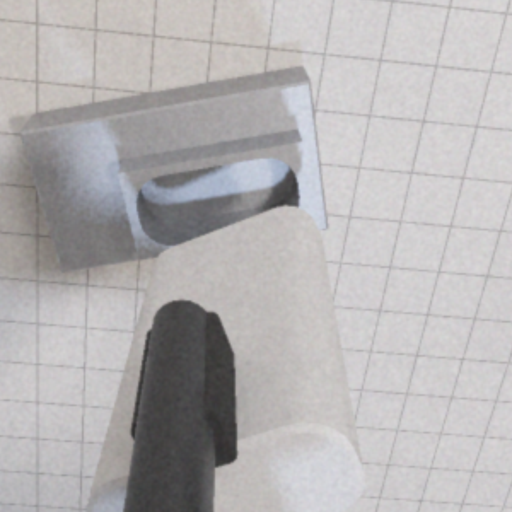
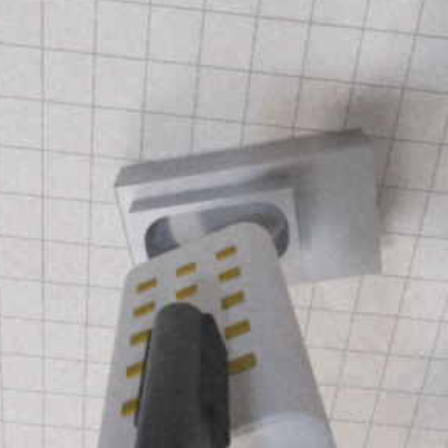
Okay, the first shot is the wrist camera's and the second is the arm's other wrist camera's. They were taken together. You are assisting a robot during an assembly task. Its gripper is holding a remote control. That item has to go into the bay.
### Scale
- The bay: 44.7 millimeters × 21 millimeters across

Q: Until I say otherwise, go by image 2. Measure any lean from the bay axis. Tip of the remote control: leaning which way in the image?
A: Left
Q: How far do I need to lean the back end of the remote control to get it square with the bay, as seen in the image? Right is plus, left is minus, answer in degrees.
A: -3°
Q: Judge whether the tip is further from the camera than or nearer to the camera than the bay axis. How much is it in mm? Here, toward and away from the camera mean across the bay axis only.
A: nearer, 3.0 mm
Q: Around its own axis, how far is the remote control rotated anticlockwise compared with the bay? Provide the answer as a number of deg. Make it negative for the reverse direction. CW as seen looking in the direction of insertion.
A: +14
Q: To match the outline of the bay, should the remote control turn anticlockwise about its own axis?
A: no
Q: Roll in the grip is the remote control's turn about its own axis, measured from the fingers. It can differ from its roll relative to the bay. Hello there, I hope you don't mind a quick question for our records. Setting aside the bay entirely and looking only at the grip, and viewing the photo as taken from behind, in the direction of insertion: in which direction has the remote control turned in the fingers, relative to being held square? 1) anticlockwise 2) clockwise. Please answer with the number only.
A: 1
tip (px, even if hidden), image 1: (236, 258)
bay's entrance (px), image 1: (218, 203)
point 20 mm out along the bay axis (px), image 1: (218, 232)
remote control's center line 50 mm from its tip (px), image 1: (229, 377)
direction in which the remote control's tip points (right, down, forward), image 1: [0.04, -0.45, 0.89]
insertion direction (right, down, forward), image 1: [-0.01, -0.45, 0.89]
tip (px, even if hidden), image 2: (200, 271)
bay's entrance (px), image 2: (216, 240)
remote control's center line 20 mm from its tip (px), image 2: (202, 306)
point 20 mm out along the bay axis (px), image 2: (216, 268)
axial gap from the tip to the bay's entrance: 28.6 mm
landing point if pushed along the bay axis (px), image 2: (203, 230)
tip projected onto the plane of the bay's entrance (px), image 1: (233, 213)
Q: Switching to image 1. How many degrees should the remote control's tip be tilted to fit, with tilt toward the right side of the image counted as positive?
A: -3°
